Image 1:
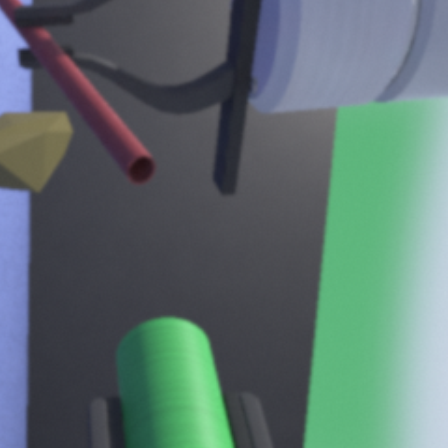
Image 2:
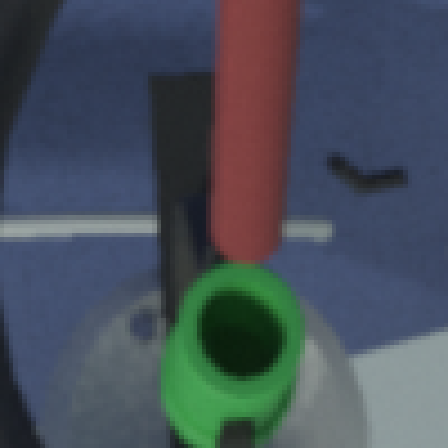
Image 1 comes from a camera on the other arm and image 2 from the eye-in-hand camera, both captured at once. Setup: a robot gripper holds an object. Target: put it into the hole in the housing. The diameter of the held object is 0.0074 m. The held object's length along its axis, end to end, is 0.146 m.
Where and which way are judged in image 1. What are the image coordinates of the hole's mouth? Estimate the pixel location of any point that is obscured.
(162, 353)
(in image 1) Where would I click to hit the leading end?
(141, 170)
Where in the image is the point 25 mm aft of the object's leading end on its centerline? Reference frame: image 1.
(107, 127)
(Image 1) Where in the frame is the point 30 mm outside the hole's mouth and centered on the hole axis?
(147, 260)
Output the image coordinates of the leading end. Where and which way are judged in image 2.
(247, 228)
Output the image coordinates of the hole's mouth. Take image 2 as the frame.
(242, 329)
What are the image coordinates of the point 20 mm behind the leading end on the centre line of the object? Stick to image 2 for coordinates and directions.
(253, 117)
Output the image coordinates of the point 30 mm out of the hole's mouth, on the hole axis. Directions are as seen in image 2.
(257, 280)
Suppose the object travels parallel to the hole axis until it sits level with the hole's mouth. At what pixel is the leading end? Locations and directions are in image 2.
(217, 343)
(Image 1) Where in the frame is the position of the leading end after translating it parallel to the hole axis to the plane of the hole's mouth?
(172, 339)
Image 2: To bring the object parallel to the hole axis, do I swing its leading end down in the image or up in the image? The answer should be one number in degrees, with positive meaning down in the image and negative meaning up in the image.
-16
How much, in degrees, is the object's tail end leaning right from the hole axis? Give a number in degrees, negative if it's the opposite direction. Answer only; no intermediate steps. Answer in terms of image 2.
-1
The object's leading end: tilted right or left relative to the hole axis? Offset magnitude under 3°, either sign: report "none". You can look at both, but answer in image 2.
none
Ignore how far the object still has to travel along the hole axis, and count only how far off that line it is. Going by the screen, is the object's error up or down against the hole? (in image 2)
The error is down on the screen.
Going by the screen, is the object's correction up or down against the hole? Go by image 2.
The correction is up on the screen.
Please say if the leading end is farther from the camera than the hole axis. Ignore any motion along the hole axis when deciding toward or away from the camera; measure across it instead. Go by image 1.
no
